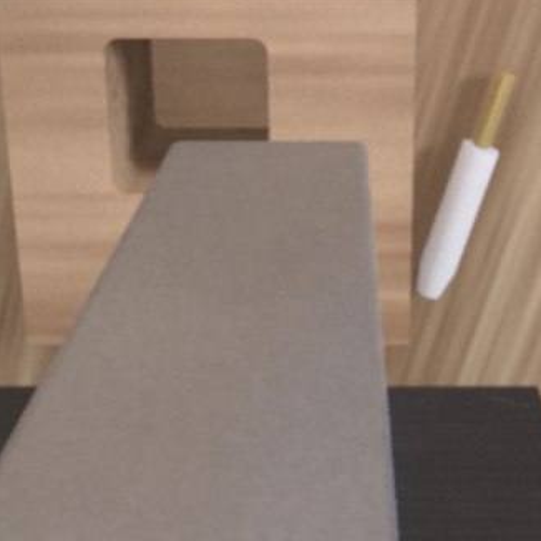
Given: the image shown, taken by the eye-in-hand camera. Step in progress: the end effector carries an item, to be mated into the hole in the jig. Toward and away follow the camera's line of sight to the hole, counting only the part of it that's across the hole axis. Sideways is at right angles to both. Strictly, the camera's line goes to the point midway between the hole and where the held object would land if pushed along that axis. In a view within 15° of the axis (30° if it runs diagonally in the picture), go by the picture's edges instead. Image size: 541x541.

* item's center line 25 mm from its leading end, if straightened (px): (255, 315)
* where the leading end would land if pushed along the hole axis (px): (286, 145)
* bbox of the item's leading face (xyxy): [168, 140, 367, 321]
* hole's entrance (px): (188, 118)

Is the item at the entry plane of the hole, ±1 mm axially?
no
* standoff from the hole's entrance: 41.5 mm
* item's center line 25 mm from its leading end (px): (255, 315)
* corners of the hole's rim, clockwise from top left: (102, 38), (267, 38), (270, 194), (113, 194)
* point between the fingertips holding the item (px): (224, 503)

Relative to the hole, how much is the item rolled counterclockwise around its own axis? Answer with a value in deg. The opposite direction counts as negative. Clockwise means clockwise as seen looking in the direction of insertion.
0.0

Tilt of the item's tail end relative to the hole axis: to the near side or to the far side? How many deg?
0.0°
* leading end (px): (270, 233)
